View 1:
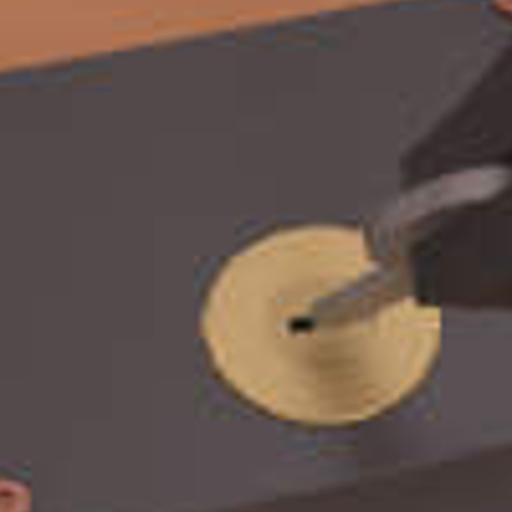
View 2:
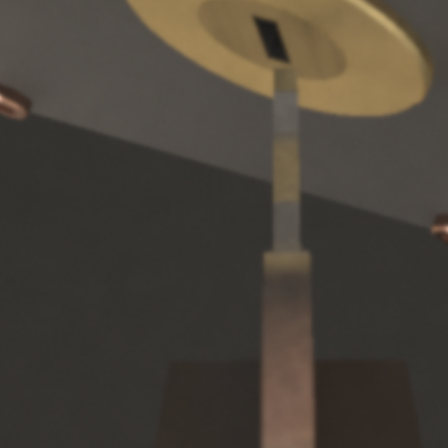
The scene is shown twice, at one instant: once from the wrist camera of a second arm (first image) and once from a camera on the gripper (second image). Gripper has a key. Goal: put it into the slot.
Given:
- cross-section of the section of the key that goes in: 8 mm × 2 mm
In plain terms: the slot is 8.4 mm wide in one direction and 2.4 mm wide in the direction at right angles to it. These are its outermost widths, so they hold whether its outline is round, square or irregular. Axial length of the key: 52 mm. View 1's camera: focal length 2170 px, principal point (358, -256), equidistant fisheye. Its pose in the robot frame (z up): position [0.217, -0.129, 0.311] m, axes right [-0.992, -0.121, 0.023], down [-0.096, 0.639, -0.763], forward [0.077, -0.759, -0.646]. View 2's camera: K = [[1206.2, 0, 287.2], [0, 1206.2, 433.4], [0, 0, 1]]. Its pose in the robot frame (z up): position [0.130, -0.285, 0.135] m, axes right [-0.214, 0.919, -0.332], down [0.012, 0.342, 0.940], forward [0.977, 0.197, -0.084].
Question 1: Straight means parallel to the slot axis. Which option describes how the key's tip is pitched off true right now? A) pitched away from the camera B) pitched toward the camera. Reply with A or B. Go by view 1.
A

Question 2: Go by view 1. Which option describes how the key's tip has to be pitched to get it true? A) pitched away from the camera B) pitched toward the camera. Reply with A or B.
B

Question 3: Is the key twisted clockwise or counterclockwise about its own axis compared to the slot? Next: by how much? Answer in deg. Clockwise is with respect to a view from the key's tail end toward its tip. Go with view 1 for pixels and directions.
clockwise, 5°
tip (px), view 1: (328, 321)
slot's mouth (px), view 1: (322, 320)
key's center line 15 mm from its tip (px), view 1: (391, 286)
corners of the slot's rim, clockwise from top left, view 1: (286, 319), (353, 305), (359, 320), (291, 335)
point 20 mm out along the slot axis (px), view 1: (324, 220)
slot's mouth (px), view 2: (272, 40)
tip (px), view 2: (285, 79)
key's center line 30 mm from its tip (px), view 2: (287, 362)
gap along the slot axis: 3 mm
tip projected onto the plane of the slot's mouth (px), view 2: (297, 46)
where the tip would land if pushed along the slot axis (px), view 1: (328, 336)
